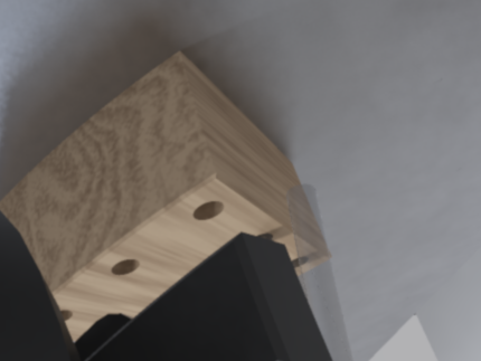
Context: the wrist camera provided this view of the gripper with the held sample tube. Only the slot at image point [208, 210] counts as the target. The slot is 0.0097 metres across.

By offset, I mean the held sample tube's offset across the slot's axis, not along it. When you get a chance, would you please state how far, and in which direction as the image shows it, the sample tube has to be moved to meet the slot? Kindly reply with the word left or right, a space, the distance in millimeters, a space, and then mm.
left 27.6 mm
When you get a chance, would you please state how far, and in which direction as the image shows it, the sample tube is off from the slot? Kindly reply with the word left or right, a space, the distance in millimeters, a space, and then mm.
right 27.6 mm
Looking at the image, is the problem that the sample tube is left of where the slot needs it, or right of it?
It's right of it.
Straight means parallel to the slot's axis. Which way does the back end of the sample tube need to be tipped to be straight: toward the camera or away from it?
The back end needs to be tipped toward the camera.
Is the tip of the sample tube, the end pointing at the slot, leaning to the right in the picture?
Yes
